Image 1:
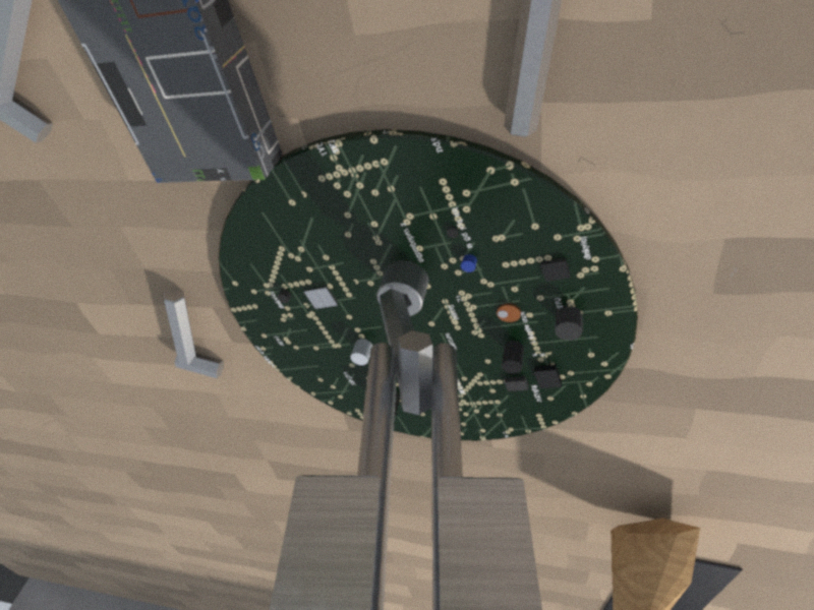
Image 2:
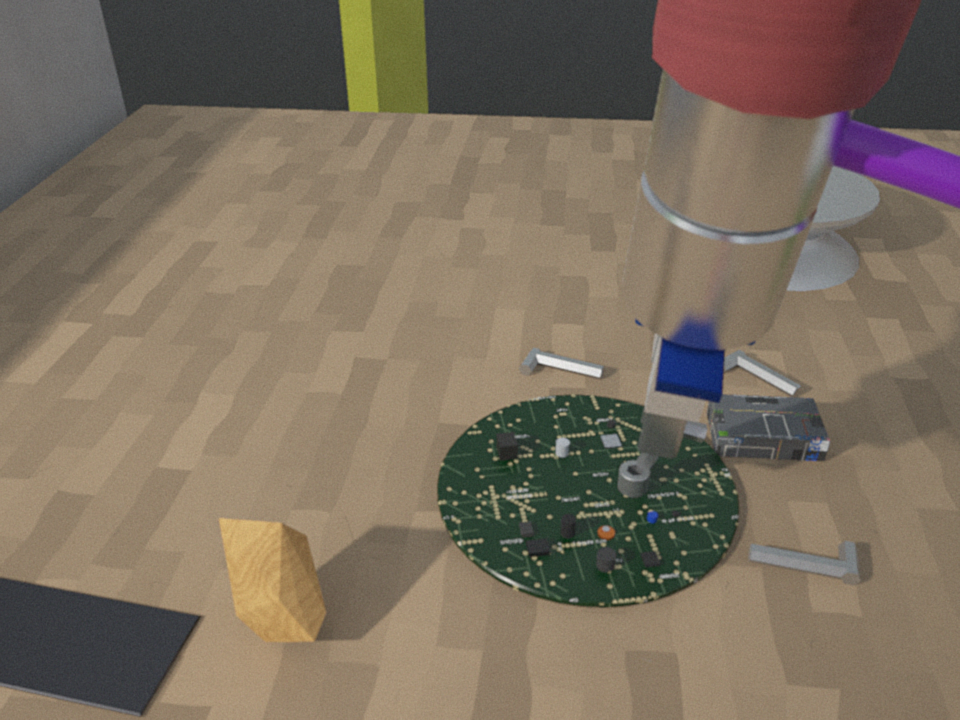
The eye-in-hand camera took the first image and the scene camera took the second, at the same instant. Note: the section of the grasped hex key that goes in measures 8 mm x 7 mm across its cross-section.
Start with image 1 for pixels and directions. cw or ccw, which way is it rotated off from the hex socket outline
cw
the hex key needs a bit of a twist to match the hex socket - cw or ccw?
ccw
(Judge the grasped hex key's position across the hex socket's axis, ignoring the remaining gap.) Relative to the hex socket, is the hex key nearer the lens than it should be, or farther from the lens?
Nearer
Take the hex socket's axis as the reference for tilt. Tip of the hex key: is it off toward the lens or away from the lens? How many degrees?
Away from the lens, 19°
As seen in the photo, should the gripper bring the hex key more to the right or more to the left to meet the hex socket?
It should bring it more to the right.
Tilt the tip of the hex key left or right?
Right
